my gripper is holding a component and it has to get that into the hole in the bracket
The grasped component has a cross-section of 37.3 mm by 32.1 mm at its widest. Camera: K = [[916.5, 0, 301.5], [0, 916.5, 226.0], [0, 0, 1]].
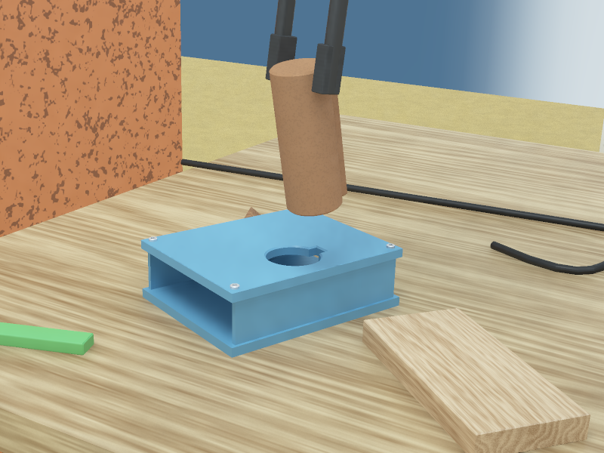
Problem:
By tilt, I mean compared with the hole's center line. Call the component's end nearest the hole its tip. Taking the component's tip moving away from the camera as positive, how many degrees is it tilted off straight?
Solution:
6.0°

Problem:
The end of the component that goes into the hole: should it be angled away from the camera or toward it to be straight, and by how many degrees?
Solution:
Toward the camera, 6.0°

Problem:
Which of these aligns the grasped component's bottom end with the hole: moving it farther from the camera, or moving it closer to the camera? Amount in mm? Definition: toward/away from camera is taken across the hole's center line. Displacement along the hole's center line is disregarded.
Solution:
24.4 mm farther

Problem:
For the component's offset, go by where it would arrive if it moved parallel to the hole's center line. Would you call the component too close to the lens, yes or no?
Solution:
Yes

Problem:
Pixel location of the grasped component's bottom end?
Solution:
(314, 205)

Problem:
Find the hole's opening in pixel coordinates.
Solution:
(293, 255)

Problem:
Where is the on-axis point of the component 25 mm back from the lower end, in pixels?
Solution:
(310, 164)

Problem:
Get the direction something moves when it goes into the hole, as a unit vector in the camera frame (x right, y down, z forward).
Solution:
[-0.03, 0.95, 0.32]

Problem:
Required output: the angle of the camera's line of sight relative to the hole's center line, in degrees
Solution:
69.2

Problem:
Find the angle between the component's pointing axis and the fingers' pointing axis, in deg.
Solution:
17.1

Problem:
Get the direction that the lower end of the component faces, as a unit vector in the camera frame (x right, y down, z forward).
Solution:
[0.11, 0.90, 0.42]

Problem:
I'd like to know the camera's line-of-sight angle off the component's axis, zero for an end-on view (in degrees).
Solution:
66.5

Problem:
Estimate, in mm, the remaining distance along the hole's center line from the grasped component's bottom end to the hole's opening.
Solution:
40.1 mm

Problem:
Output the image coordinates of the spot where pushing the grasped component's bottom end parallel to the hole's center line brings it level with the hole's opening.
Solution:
(312, 270)

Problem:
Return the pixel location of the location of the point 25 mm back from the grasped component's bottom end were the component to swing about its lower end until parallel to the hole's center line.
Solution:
(316, 162)

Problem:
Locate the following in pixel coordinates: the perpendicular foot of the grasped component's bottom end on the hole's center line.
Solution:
(295, 192)

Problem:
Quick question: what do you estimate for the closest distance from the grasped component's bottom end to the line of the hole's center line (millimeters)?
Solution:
27.0
